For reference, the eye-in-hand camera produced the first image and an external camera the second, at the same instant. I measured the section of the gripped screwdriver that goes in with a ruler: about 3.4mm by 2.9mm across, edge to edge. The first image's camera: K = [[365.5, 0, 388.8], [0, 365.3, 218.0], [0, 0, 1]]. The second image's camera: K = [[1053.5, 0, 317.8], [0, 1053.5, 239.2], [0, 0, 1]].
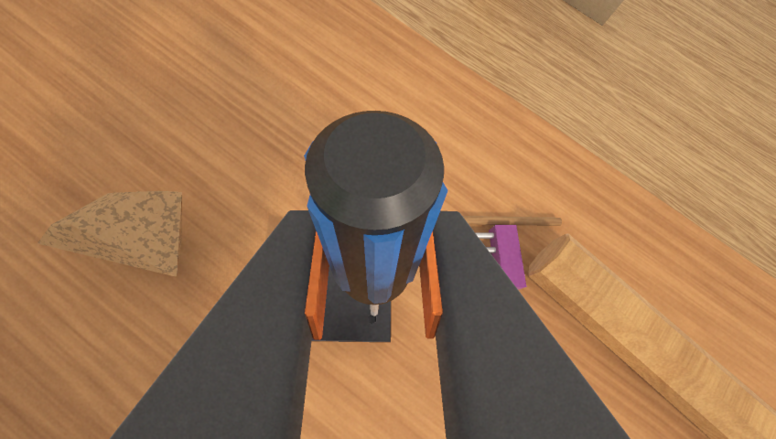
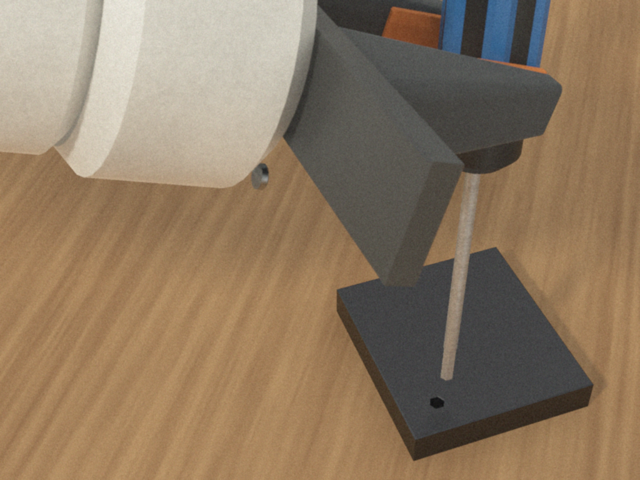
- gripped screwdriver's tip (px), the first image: (374, 312)
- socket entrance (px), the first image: (372, 319)
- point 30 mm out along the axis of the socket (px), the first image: (380, 313)
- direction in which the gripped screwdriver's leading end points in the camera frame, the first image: [-0.04, 0.41, 0.91]
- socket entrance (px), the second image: (436, 402)
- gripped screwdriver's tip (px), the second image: (446, 376)
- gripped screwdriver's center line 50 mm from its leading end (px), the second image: (467, 215)
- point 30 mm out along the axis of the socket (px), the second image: (444, 324)
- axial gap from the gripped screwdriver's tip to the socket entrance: 9.4 mm
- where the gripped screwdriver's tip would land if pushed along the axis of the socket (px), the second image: (443, 399)
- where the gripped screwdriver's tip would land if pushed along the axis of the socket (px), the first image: (372, 314)
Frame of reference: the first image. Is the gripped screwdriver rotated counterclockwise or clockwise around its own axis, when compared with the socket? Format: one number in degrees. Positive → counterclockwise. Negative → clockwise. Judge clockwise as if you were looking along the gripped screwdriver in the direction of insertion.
1
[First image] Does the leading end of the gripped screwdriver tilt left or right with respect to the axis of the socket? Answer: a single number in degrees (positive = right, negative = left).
6
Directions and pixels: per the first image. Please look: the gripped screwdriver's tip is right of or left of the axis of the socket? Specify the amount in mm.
left, 0.1 mm
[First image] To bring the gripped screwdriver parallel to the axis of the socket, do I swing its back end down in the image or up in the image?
down
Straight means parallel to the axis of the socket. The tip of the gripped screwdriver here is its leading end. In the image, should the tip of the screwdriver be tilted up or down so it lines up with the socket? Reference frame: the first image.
up
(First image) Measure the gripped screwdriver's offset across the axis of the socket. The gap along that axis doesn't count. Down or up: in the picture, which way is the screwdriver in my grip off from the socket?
up
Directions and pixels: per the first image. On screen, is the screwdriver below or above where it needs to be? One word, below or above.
above
